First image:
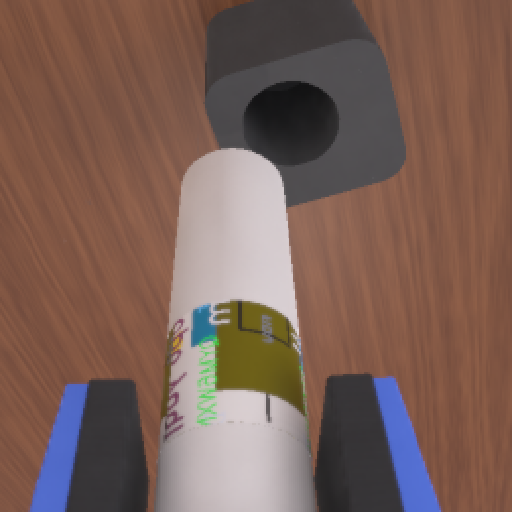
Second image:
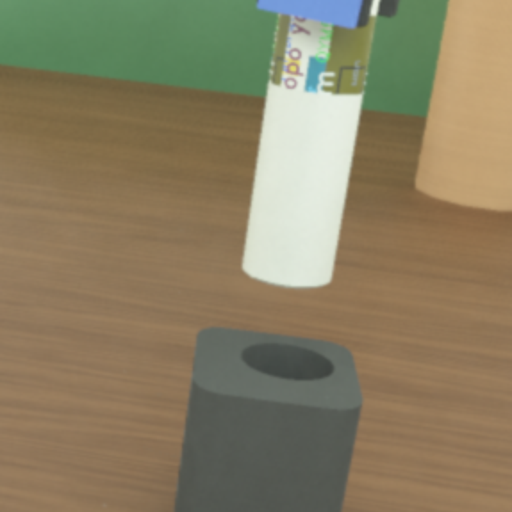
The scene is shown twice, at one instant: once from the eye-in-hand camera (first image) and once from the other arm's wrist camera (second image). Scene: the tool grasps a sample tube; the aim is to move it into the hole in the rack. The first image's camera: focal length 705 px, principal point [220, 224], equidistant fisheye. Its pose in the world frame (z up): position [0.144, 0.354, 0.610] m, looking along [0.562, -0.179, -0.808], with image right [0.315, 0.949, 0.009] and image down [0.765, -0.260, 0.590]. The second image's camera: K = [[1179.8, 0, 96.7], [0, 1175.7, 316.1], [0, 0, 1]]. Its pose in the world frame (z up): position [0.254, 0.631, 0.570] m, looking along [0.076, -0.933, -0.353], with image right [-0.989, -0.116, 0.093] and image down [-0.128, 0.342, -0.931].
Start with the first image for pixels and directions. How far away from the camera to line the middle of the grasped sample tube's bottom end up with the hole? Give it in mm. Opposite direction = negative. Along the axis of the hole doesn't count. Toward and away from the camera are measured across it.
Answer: -5.5
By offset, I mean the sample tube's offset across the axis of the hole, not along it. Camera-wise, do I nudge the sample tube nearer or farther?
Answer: nearer
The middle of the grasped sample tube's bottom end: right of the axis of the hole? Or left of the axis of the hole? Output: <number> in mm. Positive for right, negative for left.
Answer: -15.7
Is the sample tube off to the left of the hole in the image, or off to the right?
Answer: It's off to the left.
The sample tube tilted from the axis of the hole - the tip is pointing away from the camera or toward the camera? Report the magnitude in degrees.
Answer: 0°
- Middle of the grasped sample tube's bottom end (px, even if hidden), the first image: [232, 189]
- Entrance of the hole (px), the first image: [291, 124]
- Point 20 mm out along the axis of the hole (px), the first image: [299, 167]
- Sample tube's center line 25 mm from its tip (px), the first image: [232, 258]
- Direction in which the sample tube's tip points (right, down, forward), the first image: [0.01, -0.59, 0.80]
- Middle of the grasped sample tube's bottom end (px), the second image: [285, 275]
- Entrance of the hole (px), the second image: [287, 361]
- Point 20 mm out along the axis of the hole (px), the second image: [299, 288]
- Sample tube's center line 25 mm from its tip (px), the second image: [300, 184]
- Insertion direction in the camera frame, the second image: [-0.09, 0.93, 0.35]
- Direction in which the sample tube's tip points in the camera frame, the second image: [-0.10, 0.94, 0.34]
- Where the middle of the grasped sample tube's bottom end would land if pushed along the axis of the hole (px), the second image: [276, 337]
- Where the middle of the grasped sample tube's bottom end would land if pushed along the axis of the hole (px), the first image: [230, 151]
